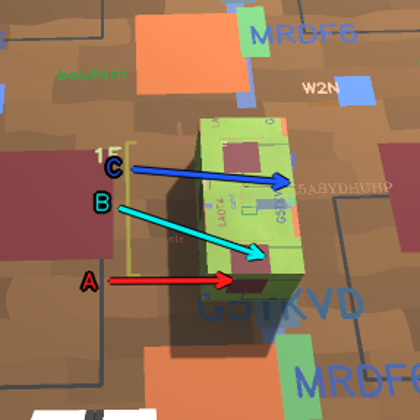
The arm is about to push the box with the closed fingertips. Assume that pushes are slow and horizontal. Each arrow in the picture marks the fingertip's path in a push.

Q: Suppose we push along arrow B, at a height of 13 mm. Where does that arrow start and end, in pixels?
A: From (120, 208) to (261, 255)

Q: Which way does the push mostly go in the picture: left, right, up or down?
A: right

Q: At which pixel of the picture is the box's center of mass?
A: (243, 208)

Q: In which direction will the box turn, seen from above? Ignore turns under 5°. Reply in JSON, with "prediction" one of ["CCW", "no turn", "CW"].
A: {"prediction": "CCW"}
